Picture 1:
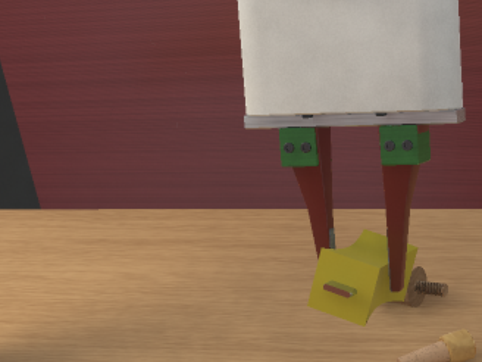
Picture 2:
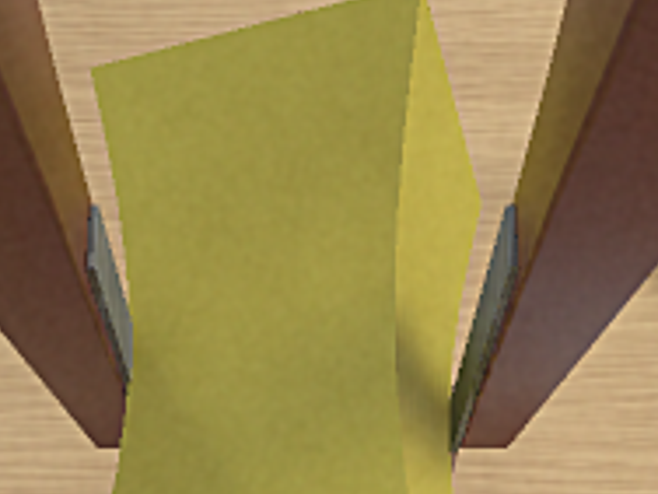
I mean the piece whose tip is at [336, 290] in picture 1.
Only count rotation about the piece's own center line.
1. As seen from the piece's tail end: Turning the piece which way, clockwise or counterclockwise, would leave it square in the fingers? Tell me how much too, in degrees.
Clockwise, 18.4°
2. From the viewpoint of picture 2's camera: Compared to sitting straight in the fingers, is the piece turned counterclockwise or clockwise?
Counterclockwise
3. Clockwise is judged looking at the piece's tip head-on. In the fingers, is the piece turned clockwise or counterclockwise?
Clockwise
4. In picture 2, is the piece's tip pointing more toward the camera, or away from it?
Away
